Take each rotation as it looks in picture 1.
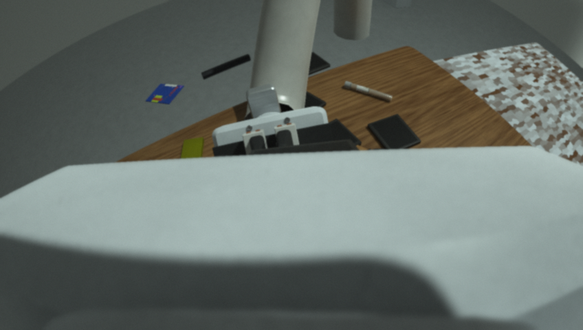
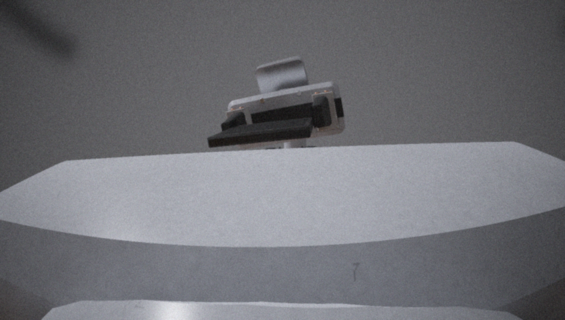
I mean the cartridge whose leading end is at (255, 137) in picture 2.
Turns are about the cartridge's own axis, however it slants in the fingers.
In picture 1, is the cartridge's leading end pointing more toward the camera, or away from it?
Away
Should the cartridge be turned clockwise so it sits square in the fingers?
Yes
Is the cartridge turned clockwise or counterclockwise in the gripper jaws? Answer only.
Counterclockwise
